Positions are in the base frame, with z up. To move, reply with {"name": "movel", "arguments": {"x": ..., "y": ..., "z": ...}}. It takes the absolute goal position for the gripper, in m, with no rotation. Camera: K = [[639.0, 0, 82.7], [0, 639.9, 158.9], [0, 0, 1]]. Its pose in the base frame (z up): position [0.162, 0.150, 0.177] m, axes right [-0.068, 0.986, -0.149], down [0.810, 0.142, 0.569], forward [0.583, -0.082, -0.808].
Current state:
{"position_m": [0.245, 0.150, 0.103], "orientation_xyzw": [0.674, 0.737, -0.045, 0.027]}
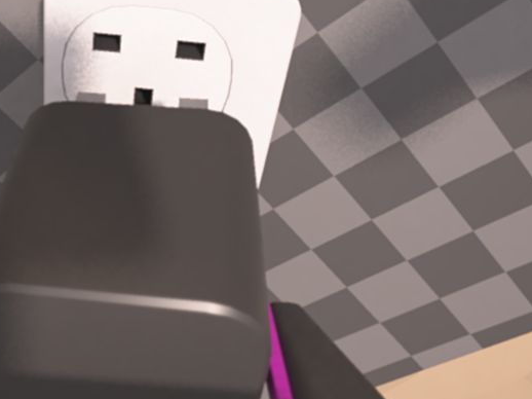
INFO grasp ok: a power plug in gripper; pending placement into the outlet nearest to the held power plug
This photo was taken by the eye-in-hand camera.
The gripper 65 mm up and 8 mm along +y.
{"name": "movel", "arguments": {"x": 0.245, "y": 0.158, "z": 0.168}}
